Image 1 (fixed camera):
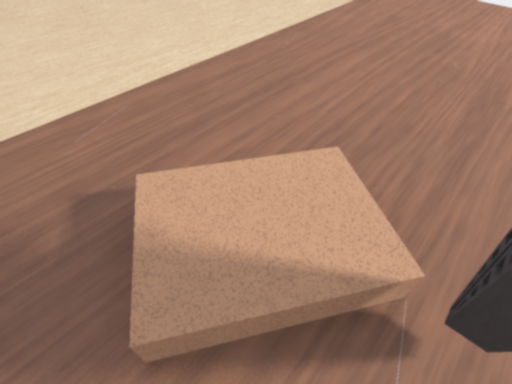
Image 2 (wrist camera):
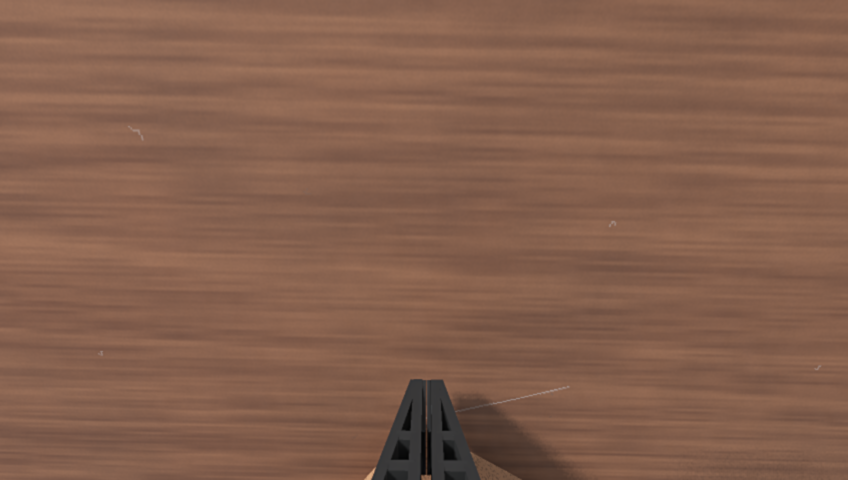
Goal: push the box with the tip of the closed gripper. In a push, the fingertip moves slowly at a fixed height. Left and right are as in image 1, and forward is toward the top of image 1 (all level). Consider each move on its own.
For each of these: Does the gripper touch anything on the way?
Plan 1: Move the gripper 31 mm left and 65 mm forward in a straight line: Yes
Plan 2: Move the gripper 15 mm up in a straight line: No
